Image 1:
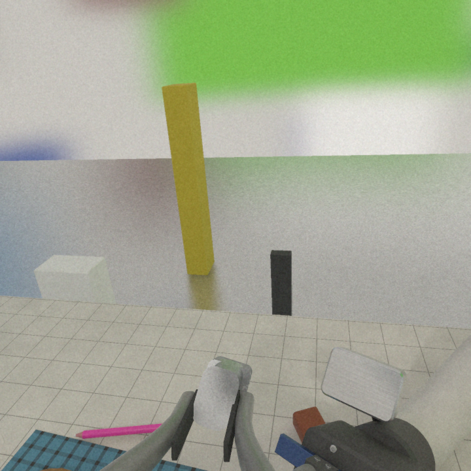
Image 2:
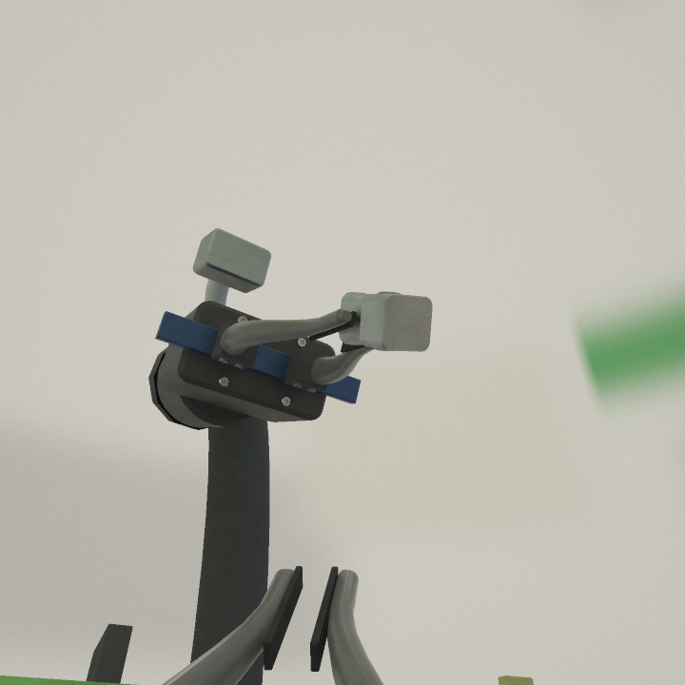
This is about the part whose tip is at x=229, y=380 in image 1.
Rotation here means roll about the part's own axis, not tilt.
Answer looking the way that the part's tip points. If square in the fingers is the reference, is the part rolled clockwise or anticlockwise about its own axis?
Clockwise
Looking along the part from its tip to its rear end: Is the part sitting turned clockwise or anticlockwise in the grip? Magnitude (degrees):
Anticlockwise, 17°
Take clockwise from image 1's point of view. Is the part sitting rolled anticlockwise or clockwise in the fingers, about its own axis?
Clockwise
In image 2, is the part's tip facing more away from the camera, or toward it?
Toward
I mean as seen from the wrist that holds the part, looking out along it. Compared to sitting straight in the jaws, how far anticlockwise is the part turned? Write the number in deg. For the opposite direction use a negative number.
-17
